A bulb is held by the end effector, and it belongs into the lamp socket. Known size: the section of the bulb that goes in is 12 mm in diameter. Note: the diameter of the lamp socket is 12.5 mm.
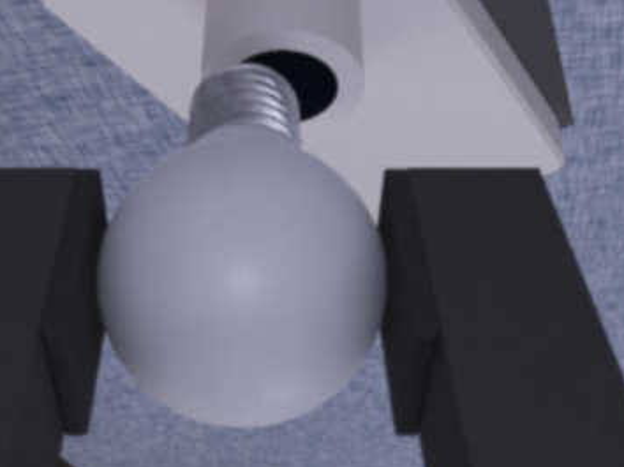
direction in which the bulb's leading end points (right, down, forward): [0.00, -0.67, 0.74]
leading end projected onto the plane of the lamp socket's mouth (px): (245, 81)

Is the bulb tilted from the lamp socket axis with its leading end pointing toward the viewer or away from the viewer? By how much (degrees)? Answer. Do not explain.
17.7 degrees away

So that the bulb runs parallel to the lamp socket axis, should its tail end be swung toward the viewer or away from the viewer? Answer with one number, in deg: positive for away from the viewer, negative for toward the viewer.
17.7
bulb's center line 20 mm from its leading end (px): (242, 230)
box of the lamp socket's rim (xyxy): [225, 49, 338, 124]

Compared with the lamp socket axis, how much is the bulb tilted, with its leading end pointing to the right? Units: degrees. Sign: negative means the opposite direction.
-1.2

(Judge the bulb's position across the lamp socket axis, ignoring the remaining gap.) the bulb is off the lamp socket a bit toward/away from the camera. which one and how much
toward, 1.2 mm

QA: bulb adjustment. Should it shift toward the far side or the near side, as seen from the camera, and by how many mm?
Far side, 1.2 mm
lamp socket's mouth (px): (282, 89)
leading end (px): (244, 108)
